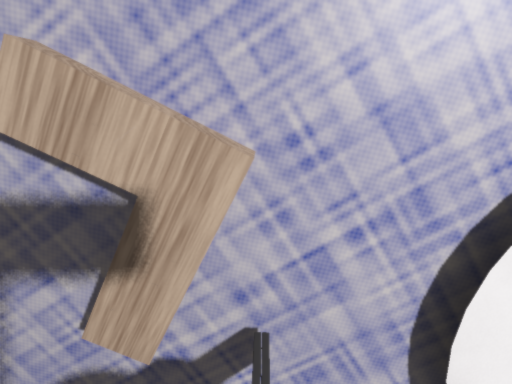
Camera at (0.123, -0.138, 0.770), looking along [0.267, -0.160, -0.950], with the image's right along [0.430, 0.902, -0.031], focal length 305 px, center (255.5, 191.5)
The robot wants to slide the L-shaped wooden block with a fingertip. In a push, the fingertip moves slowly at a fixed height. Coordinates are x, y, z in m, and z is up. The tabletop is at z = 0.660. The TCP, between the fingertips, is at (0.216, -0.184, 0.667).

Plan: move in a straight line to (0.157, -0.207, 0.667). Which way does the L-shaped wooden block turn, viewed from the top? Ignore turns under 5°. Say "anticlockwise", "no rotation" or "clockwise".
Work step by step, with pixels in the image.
The push goes from (261, 348) to (141, 258).
In the image, it goes mostly left.
The center of mass is at (139, 208).
The push's line passes below the center of mass.
Pushing left, below the center of mass, turns it clockwise.
Answer: clockwise

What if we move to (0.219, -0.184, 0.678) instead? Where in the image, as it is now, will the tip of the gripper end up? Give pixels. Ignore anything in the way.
(263, 376)
